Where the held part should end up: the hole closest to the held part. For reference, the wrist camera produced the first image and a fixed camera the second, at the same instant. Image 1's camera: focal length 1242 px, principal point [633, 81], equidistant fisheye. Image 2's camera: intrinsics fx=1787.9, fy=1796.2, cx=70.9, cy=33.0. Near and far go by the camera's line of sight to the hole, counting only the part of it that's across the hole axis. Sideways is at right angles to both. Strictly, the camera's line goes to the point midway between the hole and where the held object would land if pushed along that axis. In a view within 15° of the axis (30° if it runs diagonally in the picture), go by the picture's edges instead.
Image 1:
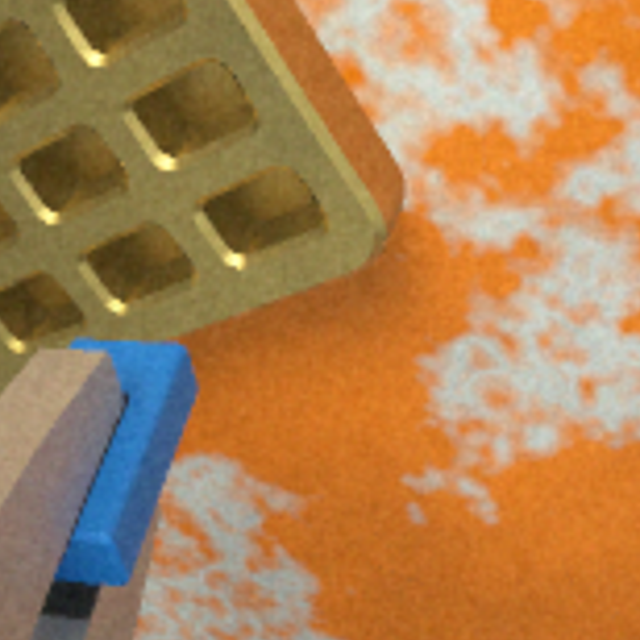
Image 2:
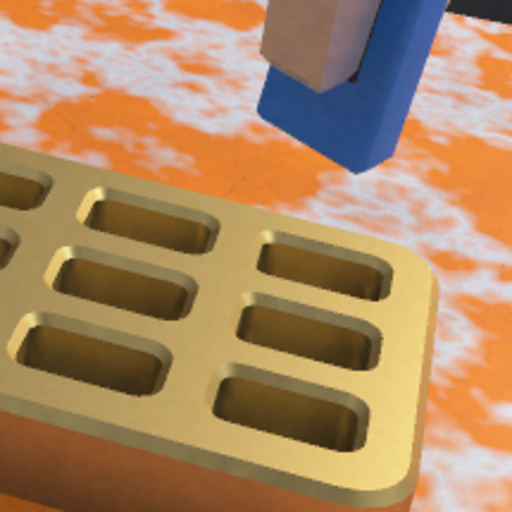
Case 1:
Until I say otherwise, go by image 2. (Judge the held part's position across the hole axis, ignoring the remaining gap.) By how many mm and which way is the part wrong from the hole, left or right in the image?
3 mm left
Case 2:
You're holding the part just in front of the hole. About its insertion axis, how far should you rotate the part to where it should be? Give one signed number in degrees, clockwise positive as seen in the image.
-26°
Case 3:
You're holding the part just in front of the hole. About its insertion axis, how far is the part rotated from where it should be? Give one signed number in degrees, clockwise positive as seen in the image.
+26°
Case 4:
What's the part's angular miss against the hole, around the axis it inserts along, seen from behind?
26 degrees clockwise
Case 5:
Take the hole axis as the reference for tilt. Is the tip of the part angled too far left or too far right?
Too far left
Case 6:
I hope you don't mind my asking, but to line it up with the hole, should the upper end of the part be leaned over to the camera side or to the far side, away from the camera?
Far side
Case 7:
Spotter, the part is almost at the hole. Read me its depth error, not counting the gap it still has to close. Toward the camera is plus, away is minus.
-3 mm
